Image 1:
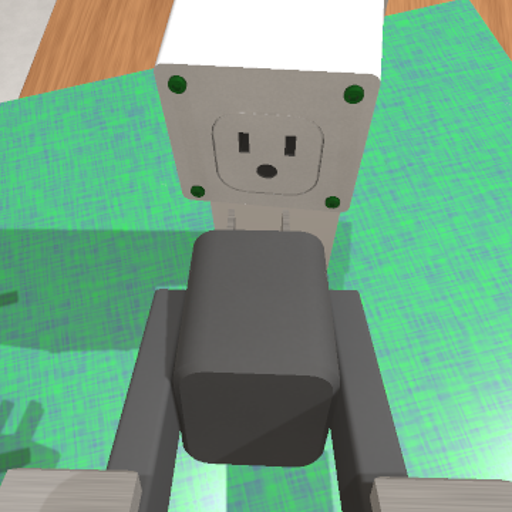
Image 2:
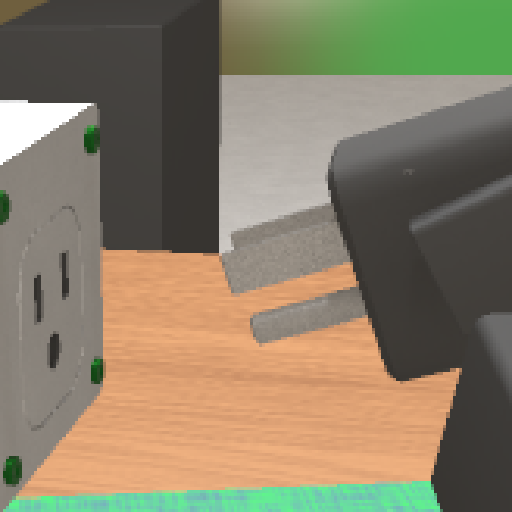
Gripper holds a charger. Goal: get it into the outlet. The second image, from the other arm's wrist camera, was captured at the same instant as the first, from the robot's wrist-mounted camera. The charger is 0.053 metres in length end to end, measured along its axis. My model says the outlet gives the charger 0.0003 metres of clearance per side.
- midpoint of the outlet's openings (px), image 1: (266, 157)
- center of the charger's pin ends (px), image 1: (257, 236)
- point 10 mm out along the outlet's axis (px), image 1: (262, 186)
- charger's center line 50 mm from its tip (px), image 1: (254, 408)
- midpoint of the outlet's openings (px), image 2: (52, 316)
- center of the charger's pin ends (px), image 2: (241, 294)
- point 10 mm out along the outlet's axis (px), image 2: (113, 321)
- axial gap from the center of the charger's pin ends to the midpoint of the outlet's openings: 29.7 mm
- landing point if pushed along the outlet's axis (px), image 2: (54, 281)
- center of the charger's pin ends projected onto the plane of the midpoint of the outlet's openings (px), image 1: (271, 144)
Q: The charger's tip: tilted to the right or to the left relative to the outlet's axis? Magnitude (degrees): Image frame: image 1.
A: left, 5°
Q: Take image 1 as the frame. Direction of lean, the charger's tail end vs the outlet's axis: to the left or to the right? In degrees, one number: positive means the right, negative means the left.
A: 5
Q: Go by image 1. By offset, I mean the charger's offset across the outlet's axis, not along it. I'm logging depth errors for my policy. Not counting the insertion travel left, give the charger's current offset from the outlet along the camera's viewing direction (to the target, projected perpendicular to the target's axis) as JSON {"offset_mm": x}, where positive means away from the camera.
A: {"offset_mm": -5.5}
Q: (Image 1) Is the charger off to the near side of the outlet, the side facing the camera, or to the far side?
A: near
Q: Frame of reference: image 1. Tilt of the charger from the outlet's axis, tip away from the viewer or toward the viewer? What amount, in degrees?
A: away, 20°
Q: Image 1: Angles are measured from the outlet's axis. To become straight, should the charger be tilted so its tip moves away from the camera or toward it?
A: It should be tilted so its tip moves toward the camera.
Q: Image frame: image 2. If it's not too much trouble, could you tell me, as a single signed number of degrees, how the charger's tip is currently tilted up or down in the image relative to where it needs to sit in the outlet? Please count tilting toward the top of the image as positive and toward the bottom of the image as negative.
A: -20°
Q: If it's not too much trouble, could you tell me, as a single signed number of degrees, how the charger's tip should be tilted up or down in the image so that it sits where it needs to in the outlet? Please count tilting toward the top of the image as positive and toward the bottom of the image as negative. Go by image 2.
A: +20°
